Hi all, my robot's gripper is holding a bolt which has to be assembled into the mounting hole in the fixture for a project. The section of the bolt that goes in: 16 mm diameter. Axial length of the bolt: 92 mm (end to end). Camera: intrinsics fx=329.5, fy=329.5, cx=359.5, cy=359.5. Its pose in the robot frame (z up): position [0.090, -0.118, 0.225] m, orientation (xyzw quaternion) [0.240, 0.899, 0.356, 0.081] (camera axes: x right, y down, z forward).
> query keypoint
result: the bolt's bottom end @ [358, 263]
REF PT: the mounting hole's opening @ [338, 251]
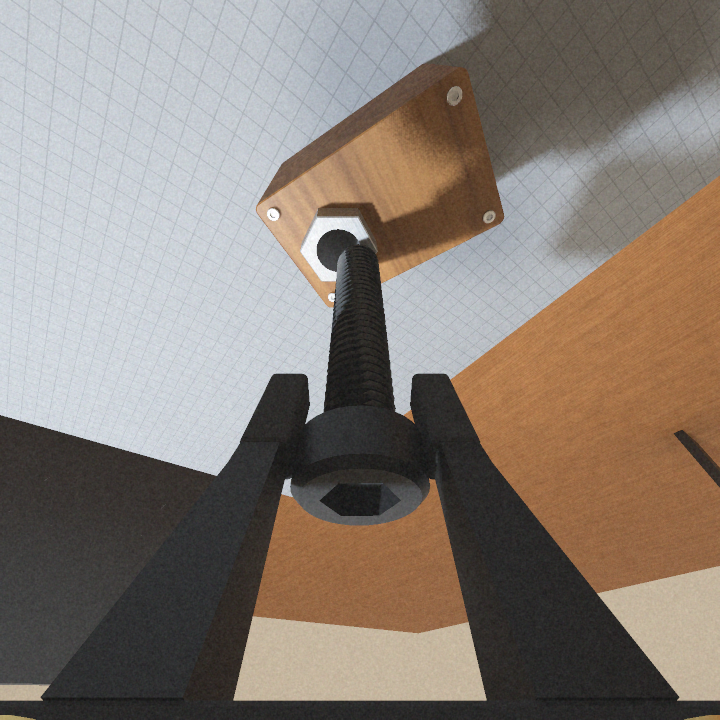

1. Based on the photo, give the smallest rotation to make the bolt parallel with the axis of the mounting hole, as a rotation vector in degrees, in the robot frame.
[-1, -1, 0]
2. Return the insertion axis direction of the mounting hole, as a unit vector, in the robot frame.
[0.00, 0.00, -1.00]
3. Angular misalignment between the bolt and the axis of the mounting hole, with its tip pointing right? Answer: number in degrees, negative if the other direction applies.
1
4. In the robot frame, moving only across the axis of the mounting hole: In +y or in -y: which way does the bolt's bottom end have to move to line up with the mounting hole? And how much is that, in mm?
7.1 mm -y
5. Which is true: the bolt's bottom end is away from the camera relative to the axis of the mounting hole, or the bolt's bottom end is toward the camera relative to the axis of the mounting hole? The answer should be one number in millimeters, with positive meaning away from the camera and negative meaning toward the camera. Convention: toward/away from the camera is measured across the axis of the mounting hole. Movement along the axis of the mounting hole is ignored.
4.0
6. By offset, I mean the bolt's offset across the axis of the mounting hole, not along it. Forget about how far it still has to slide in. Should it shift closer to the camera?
Yes
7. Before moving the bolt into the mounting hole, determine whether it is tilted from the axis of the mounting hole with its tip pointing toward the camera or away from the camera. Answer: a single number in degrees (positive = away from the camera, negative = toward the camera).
1
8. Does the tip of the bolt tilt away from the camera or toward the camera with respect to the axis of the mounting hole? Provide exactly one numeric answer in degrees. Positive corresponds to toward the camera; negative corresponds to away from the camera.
-1
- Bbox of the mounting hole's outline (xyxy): [316, 229, 361, 272]
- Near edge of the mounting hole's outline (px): [338, 229]
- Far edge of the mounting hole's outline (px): [339, 272]
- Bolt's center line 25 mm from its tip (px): [358, 298]
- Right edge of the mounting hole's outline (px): [361, 251]
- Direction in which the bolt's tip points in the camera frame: [-0.01, -0.67, 0.74]
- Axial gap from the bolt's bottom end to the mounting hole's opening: 1.3 mm
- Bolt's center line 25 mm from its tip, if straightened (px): [359, 299]
